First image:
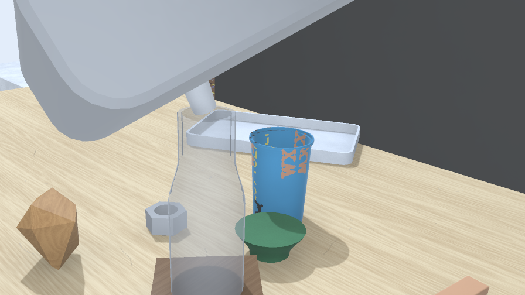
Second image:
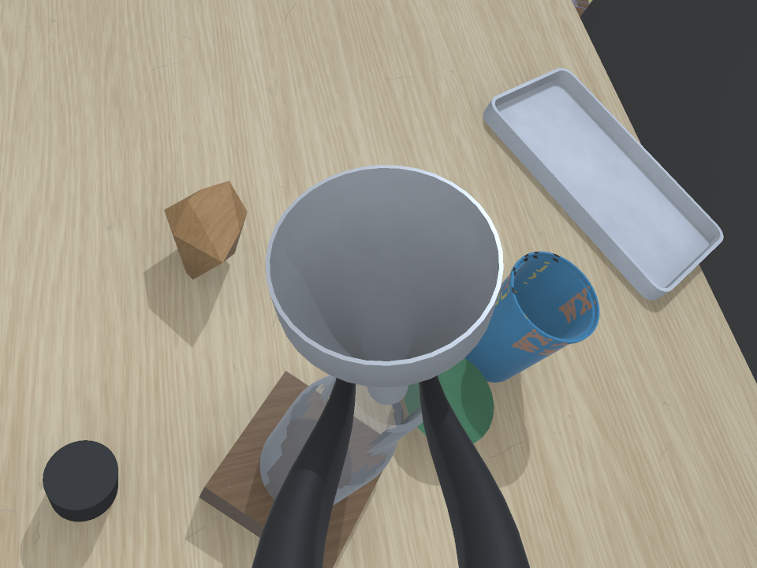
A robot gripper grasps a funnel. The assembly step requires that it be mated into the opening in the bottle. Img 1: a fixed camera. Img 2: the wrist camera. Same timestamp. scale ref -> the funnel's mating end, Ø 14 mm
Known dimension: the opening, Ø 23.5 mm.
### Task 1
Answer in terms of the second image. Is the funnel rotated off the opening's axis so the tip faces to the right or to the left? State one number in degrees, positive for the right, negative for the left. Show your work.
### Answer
Tip at (387, 385)
50 mm back along its center line: (385, 296)
If it were straight, that would be at (470, 305)
The difference has a component of 80.1 px to the left
At about 4.44 px/mm, that's 80.1 / 4.44 = 18.0 mm
Its back end leans asin(18.0 / 50) = 21° that way, so its tip points to the right
Final answer: 21
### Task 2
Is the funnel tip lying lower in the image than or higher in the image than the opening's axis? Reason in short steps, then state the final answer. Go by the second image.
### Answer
Tip at (387, 385), opening at (390, 384)
Gap along the axis ≈ 2.6 mm
Pushed straight in, it lands at (384, 388)
Its miss has a component of 5.0 px toward the bottom of the picture
Scale that way ≈ 3.38 px/mm
Offset = 5.0 / 3.38 = 1.5 mm
Final answer: lower
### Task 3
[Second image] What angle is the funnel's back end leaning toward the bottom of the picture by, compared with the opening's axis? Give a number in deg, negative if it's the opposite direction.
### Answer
-1
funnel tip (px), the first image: (204, 108)
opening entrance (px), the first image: (206, 112)
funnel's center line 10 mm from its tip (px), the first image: (197, 89)
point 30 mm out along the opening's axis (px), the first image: (206, 48)
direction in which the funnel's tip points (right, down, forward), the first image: [0.27, 0.82, 0.51]
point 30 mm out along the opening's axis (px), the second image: (433, 342)
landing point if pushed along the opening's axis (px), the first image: (204, 114)
